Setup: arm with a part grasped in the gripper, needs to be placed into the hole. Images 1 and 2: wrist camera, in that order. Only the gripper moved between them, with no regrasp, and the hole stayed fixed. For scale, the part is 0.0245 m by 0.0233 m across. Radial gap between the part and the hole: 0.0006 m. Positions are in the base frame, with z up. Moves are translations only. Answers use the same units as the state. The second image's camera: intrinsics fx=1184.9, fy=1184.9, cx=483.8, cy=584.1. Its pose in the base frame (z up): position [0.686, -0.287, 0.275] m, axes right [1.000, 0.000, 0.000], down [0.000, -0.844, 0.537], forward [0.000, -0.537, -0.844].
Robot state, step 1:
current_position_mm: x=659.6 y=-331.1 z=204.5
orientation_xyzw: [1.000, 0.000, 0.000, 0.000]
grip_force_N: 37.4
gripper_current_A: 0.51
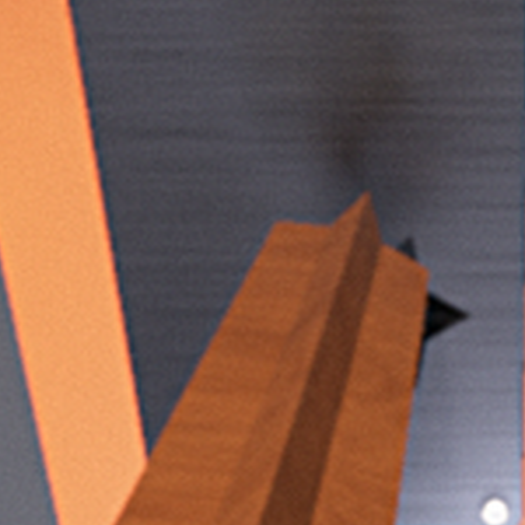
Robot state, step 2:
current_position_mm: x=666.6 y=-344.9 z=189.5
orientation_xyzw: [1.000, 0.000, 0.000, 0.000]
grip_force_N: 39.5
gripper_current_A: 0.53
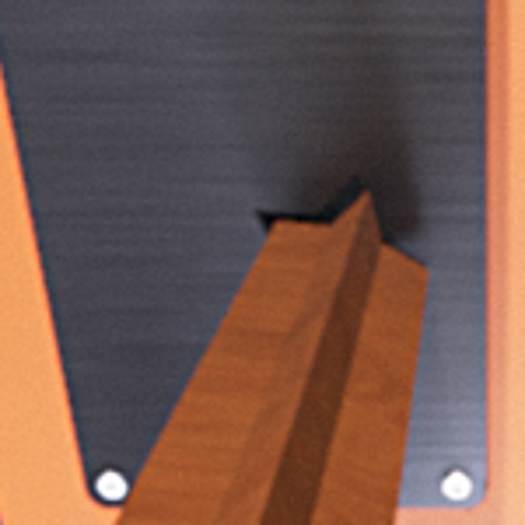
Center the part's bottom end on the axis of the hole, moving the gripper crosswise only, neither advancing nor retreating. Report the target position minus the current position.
x=-2.7 y=-0.9 z=0.0

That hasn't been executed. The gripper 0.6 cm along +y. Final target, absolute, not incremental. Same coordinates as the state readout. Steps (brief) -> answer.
Now at x=666.6 y=-344.9 z=189.5
Move by x=0.0 y=6.0 z=0.0
x: 666.6 + 0.0 = 666.6
y: -344.9 + 6.0 = -338.9
z: 189.5 + 0.0 = 189.5
Answer: x=666.6 y=-338.9 z=189.5

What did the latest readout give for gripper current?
0.53 A

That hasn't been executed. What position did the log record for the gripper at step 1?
x=659.6 y=-331.1 z=204.5
